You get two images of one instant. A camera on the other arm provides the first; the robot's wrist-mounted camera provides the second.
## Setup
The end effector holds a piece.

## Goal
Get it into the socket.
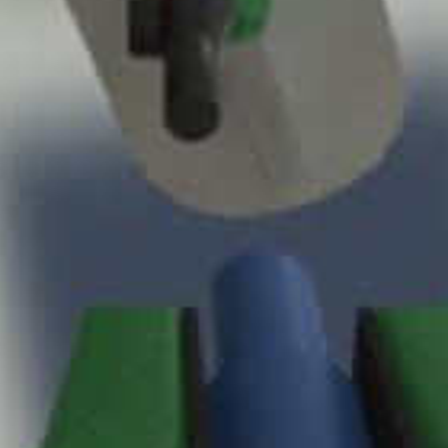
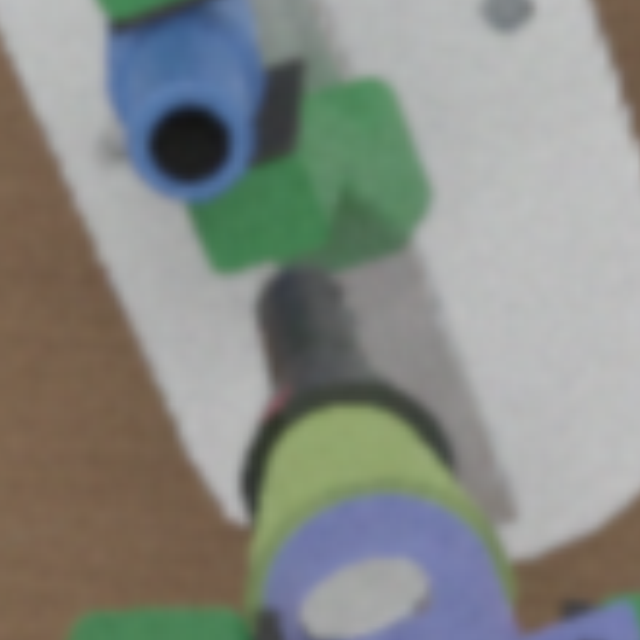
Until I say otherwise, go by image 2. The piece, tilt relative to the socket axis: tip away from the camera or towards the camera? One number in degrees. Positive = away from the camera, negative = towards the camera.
+1
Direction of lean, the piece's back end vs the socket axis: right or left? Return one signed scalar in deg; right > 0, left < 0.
+1
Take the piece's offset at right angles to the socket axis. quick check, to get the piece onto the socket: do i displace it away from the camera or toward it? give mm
toward the camera, 4 mm
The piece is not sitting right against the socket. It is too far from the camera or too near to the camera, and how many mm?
Too far from the camera, by 4 mm.
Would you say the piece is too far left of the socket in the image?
No
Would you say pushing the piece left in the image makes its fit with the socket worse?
No
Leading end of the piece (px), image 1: (192, 118)
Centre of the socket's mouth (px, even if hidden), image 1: (259, 289)
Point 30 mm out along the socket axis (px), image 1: (233, 112)
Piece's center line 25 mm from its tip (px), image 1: (186, 5)
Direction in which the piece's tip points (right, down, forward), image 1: [-0.02, 0.54, -0.84]
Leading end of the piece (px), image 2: (301, 306)
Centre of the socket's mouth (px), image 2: (190, 144)
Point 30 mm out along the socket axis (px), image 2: (206, 328)
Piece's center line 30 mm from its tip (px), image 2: (367, 554)
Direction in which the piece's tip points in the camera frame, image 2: [-0.02, -0.39, 0.92]
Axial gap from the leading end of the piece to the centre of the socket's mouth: 21 mm
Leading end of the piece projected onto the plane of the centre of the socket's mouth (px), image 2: (277, 183)
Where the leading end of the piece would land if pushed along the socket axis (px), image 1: (203, 245)
